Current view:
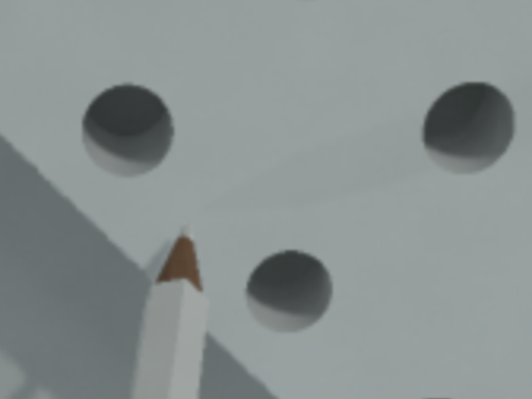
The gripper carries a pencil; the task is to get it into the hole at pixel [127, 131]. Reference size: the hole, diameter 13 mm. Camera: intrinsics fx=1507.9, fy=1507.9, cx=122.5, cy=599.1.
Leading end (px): (187,225)
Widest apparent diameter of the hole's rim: 93 px
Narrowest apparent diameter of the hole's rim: 91 px
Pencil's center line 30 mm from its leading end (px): (168,357)
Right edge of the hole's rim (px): (173,127)
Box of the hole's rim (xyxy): [81, 84, 173, 176]
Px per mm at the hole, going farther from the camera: 7.2
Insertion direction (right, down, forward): [0.00, -0.54, 0.84]
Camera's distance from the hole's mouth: 22.2 cm
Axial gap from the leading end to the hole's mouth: 3.1 mm
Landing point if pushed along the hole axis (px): (186,218)
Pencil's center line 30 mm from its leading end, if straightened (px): (196,304)
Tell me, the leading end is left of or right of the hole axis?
Right
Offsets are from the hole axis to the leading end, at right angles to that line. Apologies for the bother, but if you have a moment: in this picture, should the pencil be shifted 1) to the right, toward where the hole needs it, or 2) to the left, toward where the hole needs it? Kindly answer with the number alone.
2
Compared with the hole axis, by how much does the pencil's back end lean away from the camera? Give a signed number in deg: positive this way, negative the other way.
+14.6
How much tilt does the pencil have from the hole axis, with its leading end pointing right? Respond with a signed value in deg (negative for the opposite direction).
+7.8
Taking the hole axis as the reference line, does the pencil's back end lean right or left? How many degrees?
Left, 7.8°
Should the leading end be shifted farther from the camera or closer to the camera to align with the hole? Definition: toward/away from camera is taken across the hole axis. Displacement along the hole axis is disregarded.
Closer
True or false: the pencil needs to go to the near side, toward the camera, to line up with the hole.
True
